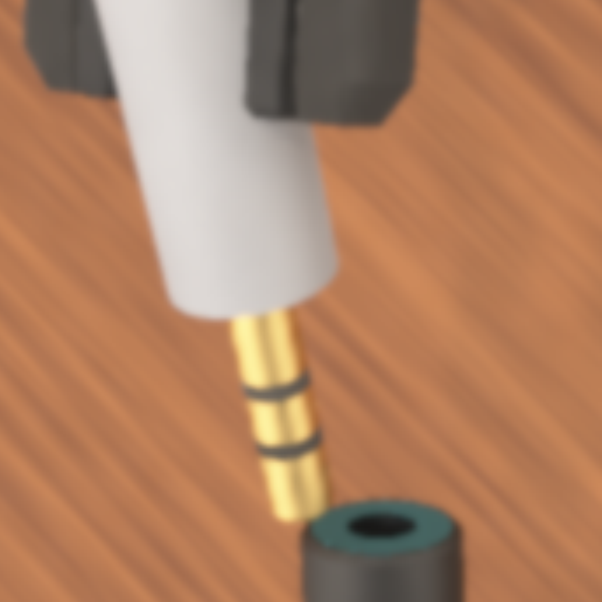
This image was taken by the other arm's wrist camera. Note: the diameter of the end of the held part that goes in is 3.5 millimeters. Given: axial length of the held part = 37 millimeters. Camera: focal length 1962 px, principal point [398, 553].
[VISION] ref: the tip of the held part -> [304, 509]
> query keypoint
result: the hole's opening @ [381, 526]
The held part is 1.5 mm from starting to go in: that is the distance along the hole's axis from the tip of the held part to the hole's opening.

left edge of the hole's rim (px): [345, 527]
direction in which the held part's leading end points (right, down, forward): [0.16, 0.82, 0.56]
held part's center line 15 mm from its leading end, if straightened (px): [293, 235]
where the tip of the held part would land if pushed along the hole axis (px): [305, 534]
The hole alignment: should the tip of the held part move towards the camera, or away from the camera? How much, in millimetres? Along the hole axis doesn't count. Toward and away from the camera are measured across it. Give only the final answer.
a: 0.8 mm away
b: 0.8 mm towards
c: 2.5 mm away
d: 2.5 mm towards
a
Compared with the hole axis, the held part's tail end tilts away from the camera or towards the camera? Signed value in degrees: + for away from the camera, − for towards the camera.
-10.9
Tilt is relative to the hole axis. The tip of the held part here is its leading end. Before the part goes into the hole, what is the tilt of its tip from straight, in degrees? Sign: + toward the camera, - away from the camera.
-10.9°
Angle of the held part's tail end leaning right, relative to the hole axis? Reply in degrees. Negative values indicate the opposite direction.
-8.4
